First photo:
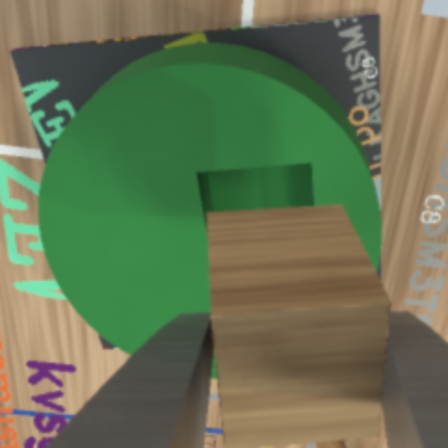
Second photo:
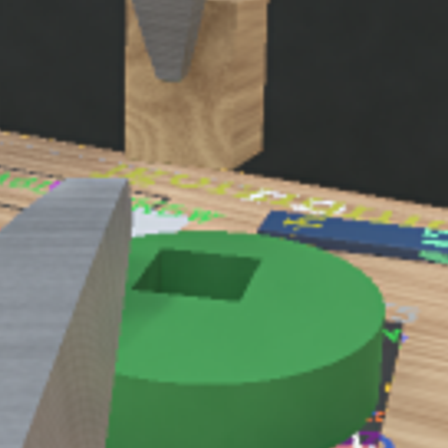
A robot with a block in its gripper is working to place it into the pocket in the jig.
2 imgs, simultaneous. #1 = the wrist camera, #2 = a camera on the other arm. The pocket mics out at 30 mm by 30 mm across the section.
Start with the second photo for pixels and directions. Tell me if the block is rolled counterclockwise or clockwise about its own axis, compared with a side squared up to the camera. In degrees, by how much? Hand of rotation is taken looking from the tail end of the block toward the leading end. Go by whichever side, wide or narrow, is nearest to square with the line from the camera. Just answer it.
18 degrees clockwise

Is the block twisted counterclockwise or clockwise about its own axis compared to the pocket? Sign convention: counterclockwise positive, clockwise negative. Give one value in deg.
-4

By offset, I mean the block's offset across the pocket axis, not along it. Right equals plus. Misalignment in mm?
-1.2 mm

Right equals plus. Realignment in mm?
1.2 mm

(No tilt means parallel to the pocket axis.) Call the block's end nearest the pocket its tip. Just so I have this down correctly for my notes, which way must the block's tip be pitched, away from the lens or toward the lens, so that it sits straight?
Away

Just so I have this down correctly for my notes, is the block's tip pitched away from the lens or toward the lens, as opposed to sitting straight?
Toward

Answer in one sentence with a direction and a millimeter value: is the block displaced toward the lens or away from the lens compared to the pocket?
It is displaced 5.9 mm away from the lens.

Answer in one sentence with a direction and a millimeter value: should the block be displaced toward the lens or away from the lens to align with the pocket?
It should be displaced 5.9 mm toward the lens.
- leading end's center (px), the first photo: (276, 268)
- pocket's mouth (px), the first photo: (260, 221)
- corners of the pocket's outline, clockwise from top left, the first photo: (196, 172), (311, 162), (318, 266), (213, 273)
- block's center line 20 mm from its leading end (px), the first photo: (286, 313)
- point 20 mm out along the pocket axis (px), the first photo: (256, 255)
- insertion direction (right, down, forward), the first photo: [0.00, -0.58, 0.81]
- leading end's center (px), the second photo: (195, 155)
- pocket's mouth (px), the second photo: (198, 273)
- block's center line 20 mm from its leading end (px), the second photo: (197, 82)
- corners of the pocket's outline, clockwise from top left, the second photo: (161, 248), (262, 258), (239, 302), (130, 289)
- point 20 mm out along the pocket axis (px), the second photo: (199, 206)
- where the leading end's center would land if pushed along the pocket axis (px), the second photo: (194, 265)
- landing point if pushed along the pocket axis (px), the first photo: (278, 210)

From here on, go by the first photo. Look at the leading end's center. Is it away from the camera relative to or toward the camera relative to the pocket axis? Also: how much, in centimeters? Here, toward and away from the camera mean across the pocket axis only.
0.35 cm toward
